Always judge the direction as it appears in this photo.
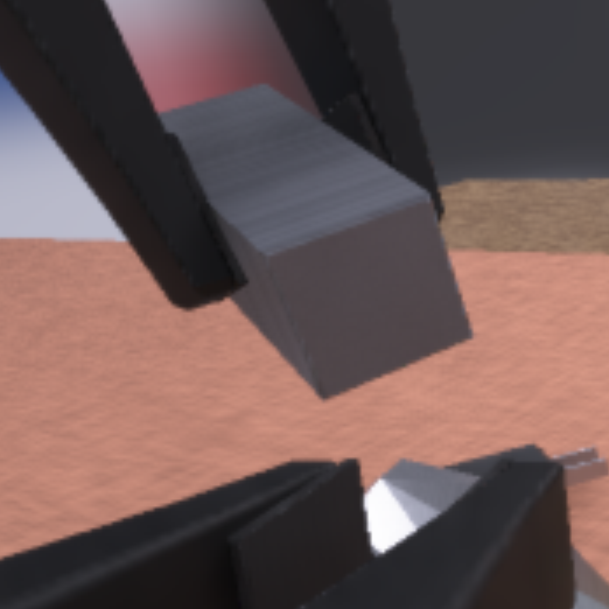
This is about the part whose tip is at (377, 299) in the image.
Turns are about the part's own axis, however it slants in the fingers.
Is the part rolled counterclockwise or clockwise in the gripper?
Counterclockwise
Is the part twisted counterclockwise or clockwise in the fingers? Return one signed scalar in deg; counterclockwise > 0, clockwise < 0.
6
